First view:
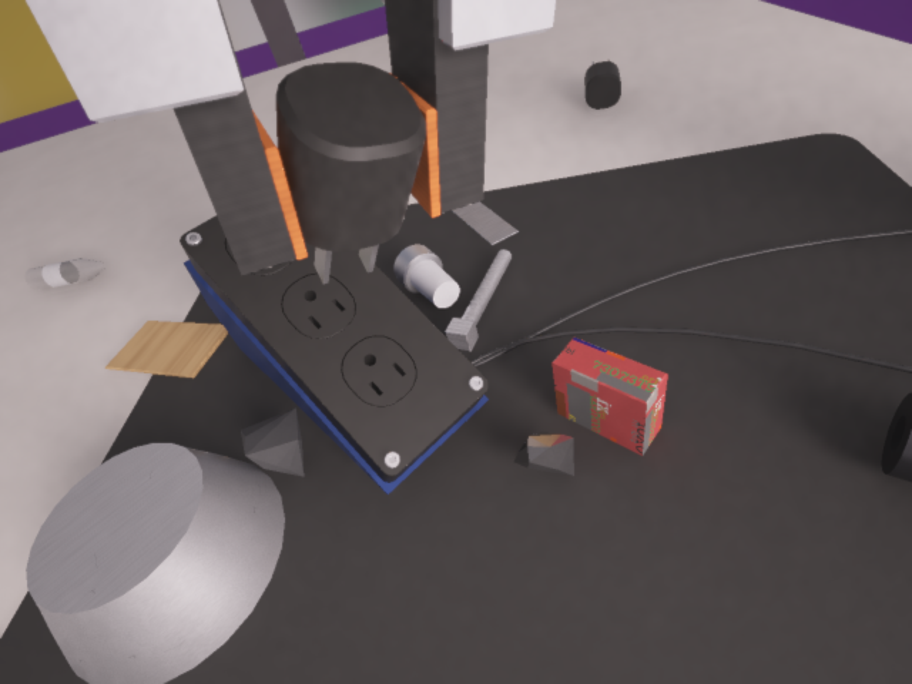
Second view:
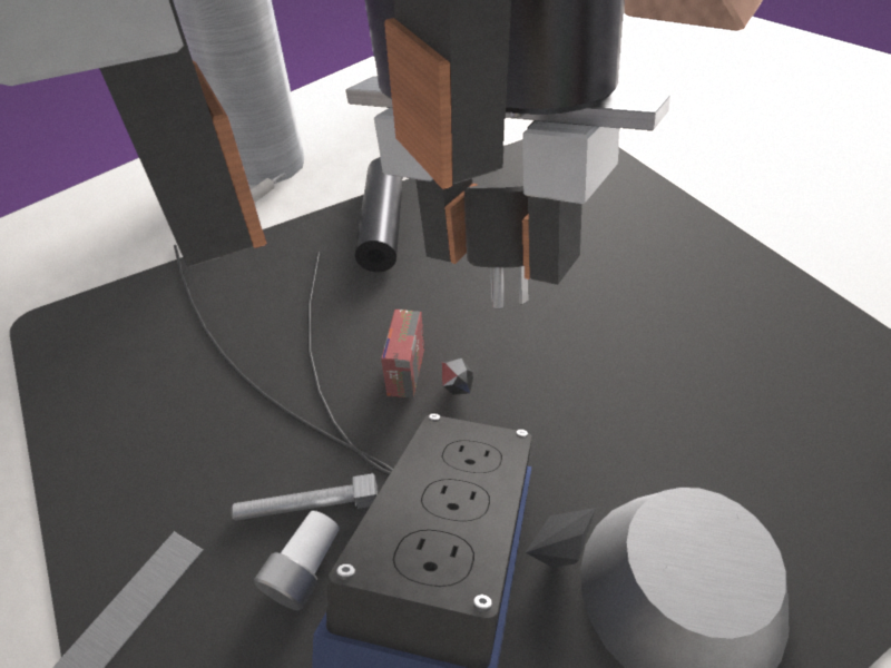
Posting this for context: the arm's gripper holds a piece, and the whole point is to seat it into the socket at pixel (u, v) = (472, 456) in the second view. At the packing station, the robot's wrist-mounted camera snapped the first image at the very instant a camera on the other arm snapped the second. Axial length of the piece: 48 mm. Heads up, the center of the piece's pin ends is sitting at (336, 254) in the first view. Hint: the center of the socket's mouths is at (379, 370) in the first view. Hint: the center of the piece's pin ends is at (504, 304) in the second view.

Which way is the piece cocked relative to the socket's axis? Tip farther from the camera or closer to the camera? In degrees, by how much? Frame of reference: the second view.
0 degrees

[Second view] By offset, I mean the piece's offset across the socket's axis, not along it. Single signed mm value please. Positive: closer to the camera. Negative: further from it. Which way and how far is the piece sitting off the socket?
14.3

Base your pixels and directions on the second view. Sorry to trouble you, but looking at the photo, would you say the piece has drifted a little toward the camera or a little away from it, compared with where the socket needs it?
toward

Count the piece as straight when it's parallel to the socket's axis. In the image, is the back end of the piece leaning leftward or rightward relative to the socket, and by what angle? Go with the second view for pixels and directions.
Leftward, 9°

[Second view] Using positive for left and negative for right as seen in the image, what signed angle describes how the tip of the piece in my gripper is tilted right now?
-9°

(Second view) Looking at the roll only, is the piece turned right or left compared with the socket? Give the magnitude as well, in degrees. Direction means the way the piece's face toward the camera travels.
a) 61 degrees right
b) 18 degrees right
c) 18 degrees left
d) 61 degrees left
c

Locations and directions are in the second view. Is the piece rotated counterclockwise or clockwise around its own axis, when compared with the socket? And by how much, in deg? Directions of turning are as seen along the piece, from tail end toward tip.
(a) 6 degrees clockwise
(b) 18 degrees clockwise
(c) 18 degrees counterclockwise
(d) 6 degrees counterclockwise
b
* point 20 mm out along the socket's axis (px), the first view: (381, 352)
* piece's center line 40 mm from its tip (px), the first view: (351, 136)
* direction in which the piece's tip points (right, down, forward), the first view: [-0.27, 0.48, 0.84]
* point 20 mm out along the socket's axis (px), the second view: (476, 418)
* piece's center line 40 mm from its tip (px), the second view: (501, 207)
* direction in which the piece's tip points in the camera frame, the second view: [0.05, 0.95, 0.30]
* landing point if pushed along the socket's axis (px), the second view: (482, 472)
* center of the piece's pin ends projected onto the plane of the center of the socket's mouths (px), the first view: (344, 357)

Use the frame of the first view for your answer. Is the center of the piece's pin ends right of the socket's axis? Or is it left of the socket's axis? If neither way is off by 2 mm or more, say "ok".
left

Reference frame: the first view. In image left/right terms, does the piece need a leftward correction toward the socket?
No

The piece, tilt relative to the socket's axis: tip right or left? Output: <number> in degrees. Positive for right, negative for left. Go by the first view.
-6

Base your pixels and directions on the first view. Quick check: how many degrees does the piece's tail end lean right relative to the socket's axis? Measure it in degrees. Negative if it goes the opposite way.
6
